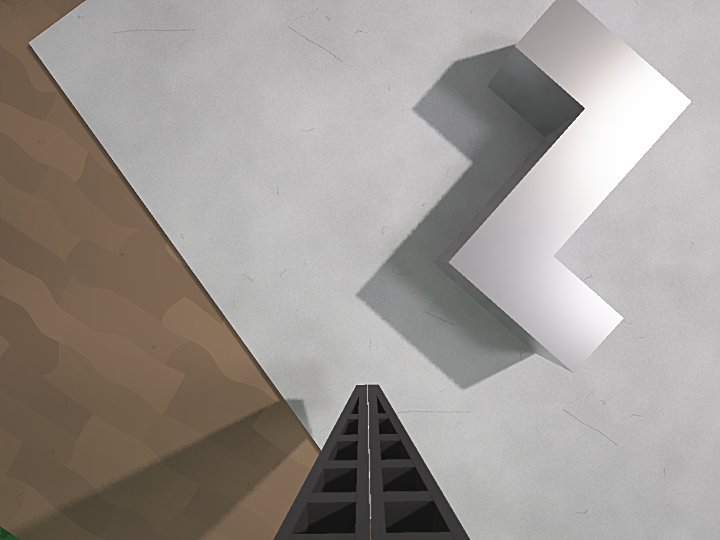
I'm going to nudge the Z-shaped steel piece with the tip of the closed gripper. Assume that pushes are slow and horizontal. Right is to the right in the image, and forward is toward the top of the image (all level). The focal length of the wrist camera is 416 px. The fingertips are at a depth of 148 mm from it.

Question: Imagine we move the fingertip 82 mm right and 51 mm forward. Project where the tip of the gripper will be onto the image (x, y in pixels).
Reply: [601, 264]

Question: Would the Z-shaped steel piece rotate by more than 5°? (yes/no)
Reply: yes

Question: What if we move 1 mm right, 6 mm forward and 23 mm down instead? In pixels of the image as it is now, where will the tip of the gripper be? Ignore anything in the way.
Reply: [369, 373]

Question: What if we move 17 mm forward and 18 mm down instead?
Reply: [367, 348]

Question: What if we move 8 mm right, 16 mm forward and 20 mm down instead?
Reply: [388, 351]
